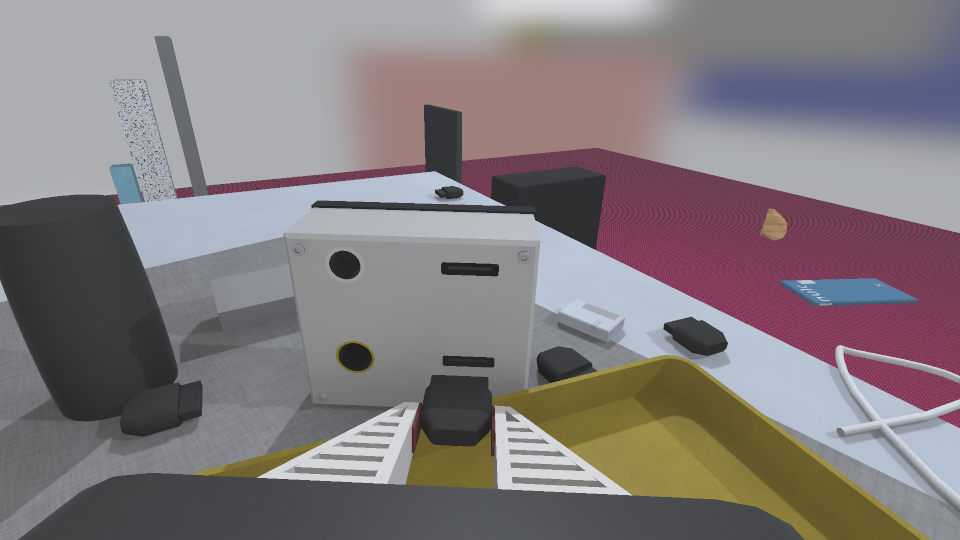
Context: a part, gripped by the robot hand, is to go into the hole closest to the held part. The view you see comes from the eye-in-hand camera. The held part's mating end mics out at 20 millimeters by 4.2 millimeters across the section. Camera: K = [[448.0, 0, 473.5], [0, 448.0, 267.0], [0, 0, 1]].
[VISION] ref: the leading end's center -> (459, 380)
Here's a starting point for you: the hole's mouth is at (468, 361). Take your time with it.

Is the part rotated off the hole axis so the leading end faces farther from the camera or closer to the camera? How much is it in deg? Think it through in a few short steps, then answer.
If it were straight, the part would be seen about 39° from end-on
It's seen about 39° from end-on
Its back end leans 39 - 39 = 0°
=> 0°
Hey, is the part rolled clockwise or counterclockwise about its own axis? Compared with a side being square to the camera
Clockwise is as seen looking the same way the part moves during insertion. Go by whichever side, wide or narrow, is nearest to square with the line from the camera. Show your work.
Across its leading end, its midline runs from (431, 379) to (488, 381)
Square to the camera, that would run from (431, 377) to (488, 383)
So it's rolled about 5° counterclockwise
=> counterclockwise
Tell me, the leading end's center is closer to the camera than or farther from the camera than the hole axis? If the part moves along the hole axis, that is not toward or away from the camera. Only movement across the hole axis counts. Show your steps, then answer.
Leading end at (459, 380), hole at (468, 361)
Gap along the axis ≈ 19.9 mm
Pushed straight in, it lands at (463, 347)
Its miss has a component of 13.9 px closer to the camera
Scale that way ≈ 2.08 px/mm
Offset = 13.9 / 2.08 = 6.7 mm
=> closer
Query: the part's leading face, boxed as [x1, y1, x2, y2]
[431, 374, 488, 386]
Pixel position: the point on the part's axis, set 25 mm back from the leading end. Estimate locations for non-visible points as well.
(454, 433)
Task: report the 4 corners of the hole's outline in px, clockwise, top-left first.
(442, 355), (494, 357), (494, 367), (442, 365)
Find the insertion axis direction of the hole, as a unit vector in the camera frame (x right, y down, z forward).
[0.04, -0.42, 0.91]
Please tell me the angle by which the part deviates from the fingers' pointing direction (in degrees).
14°
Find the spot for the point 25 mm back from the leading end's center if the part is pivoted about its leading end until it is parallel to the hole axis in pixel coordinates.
(454, 433)
